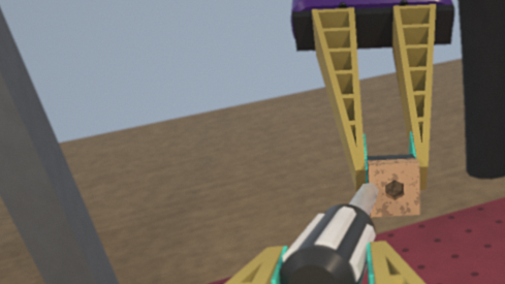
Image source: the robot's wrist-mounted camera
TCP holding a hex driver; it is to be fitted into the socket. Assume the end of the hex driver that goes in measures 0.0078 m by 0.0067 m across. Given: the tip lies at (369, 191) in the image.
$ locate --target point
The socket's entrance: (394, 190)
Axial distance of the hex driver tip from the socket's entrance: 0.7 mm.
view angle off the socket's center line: 13°
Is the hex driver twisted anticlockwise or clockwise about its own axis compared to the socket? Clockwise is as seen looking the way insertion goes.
clockwise
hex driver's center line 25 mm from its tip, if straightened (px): (372, 206)
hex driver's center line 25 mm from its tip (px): (360, 206)
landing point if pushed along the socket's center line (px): (369, 191)
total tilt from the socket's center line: 9°
